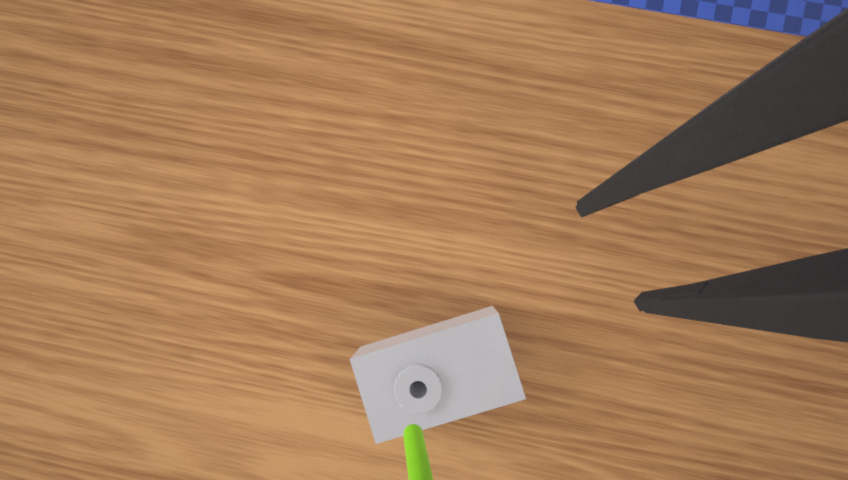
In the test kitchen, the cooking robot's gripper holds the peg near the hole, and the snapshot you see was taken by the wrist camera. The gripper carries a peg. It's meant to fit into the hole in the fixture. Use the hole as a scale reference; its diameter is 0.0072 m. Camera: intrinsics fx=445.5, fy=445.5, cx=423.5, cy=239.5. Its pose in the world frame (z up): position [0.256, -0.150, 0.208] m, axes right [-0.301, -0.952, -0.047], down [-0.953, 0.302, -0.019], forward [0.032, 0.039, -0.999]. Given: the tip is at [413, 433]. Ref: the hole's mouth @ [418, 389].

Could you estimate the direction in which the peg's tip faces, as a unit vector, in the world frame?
[0.05, 0.13, -0.99]

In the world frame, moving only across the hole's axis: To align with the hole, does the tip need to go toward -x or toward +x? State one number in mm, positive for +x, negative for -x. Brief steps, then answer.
Move to the right ≈ -1.0 mm, along [-0.47, -0.88, 0.00]
Move further from the camera ≈ -7.8 mm, along [-0.88, 0.47, 0.00]
x: -1.0 × -0.47 + -7.8 × -0.88 = 7.3 mm
Answer: 7.3

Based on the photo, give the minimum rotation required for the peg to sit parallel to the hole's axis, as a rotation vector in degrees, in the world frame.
[-8, 3, 0]

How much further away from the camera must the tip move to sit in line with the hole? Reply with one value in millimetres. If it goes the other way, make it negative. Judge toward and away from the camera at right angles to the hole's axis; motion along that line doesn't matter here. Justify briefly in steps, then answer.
Tip at [413, 433], hole at [418, 389]
Gap along the axis ≈ 23.8 mm
Pushed straight in, it lands at [417, 409]
Its miss has a component of 19.2 px further from the camera
Scale that way ≈ 2.46 px/mm
Offset = 19.2 / 2.46 = 7.8 mm
Answer: -7.8

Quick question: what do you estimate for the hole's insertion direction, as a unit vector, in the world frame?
[0.00, 0.00, -1.00]

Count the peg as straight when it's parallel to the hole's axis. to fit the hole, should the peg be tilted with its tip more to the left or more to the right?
right

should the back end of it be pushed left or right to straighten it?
left

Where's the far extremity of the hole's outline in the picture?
[416, 398]

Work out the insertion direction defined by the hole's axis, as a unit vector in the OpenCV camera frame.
[0.05, 0.02, 1.00]

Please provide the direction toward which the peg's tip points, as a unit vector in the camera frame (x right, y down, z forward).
[-0.10, 0.01, 1.00]
